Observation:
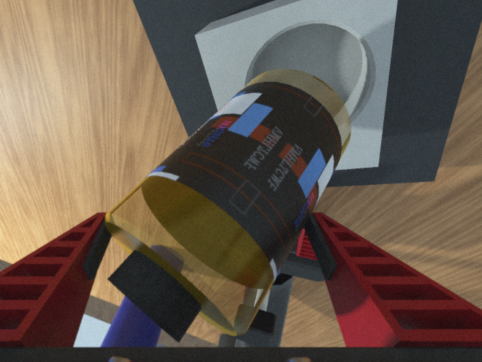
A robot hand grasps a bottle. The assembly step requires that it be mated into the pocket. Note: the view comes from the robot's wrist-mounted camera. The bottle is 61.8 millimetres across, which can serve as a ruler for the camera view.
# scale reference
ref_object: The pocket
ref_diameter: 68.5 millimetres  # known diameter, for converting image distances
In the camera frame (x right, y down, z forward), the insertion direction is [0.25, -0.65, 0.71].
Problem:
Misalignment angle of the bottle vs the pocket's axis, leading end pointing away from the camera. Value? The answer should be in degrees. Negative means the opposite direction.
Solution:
-5
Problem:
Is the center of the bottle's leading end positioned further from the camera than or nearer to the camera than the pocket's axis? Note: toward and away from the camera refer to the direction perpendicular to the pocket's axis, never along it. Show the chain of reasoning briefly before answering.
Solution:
Leading end at (289, 124), pocket at (304, 90)
Gap along the axis ≈ 29.0 mm
Pushed straight in, it lands at (290, 101)
Its miss has a component of 9.4 px further from the camera
Scale that way ≈ 1.59 px/mm
Offset = 9.4 / 1.59 = 5.9 mm
Final answer: Further
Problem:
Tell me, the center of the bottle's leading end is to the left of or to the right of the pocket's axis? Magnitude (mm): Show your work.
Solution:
Leading end at (289, 124), pocket at (304, 90)
Gap along the axis ≈ 29.0 mm
Pushed straight in, it lands at (290, 101)
Its miss has a component of 14.0 px to the left
Scale that way ≈ 1.74 px/mm
Offset = 14.0 / 1.74 = 8.0 mm
Final answer: Left, 8.0 mm
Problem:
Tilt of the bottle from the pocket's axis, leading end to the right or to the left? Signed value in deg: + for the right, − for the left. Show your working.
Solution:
Leading end at (289, 124)
50 mm back along its center line: (241, 185)
If it were straight, that would be at (286, 185)
The difference has a component of 46.9 px to the left
At about 2.4 px/mm, that's 46.9 / 2.4 = 19.5 mm
Its tail end leans asin(19.5 / 50) = 23° that way, so its leading end points to the right
Final answer: 23
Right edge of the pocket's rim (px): (370, 83)
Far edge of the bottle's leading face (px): (291, 164)
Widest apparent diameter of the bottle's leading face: 109 px
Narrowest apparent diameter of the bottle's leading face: 89 px
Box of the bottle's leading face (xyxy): [243, 71, 347, 165]
